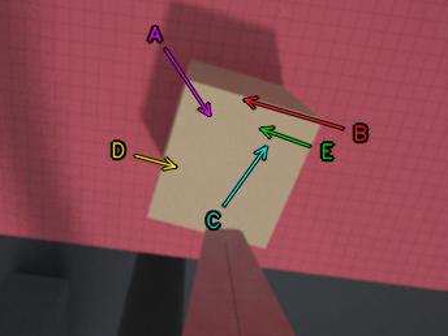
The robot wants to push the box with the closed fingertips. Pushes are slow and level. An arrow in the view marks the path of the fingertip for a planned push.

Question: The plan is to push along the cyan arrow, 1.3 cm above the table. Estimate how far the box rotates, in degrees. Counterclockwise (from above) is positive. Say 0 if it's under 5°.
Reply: 37
